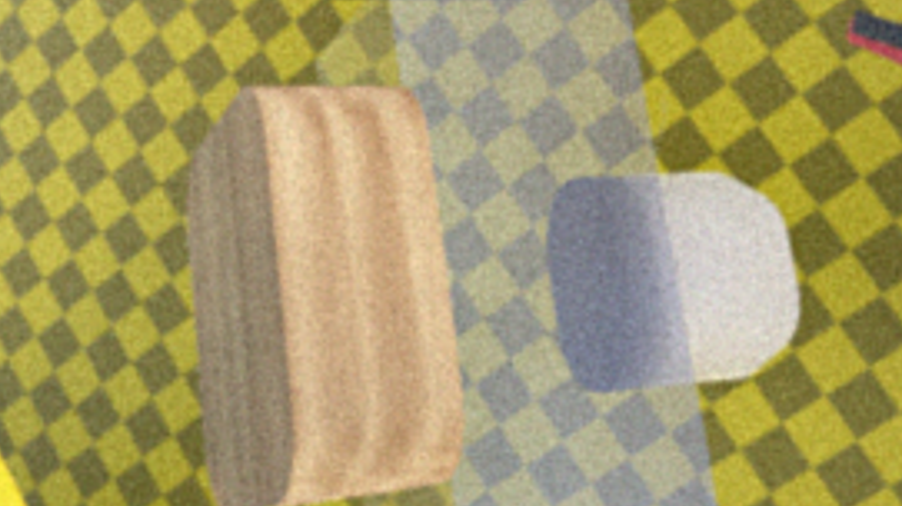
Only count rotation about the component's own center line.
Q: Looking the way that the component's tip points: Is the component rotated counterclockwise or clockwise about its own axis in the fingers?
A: counterclockwise
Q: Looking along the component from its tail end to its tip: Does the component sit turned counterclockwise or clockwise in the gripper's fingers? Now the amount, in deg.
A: counterclockwise, 13 deg
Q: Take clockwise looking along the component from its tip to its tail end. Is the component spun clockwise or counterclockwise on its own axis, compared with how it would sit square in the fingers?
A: clockwise
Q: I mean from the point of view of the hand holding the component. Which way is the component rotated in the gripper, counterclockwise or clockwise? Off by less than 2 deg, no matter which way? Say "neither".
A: counterclockwise
